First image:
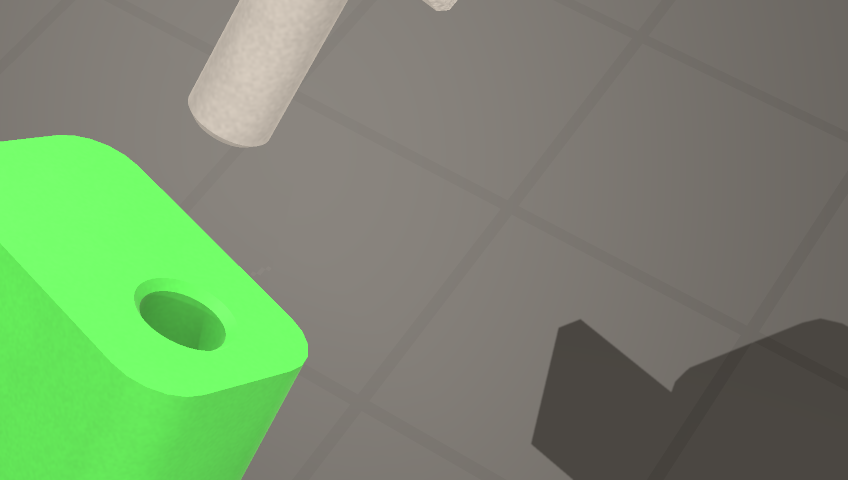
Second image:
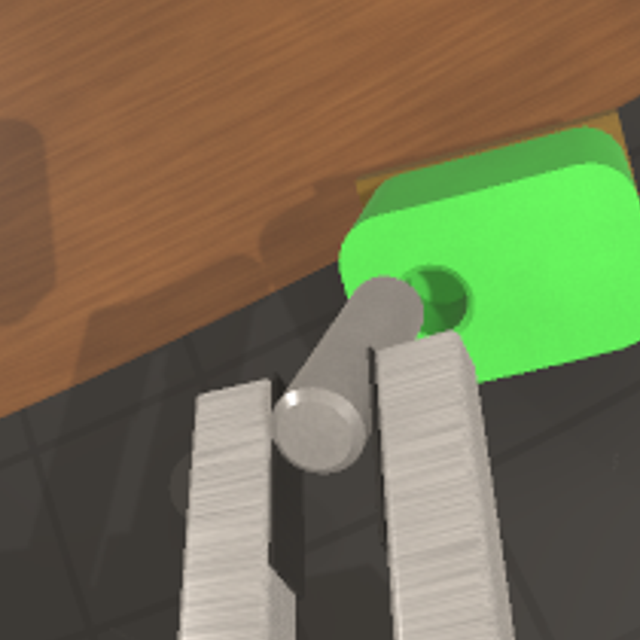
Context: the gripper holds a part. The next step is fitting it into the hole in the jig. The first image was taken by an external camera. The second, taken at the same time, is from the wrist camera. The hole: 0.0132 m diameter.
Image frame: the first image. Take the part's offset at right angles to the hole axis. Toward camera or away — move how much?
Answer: 9.7 mm away from the camera.

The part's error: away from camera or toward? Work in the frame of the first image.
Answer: Toward the camera.

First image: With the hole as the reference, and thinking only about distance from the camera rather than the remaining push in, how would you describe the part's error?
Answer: Closer to the camera than the target

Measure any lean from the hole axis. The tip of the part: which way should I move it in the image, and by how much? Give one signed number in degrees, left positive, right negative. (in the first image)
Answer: -2.7°

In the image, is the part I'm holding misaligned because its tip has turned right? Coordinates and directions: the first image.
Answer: No

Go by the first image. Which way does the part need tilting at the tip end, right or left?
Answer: Right

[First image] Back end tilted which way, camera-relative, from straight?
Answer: Toward the camera.

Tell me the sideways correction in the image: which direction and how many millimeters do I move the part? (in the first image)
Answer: Right, 6.5 mm

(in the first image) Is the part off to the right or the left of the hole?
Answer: It's off to the left.

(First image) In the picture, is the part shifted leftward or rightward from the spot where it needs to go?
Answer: It's shifted leftward.
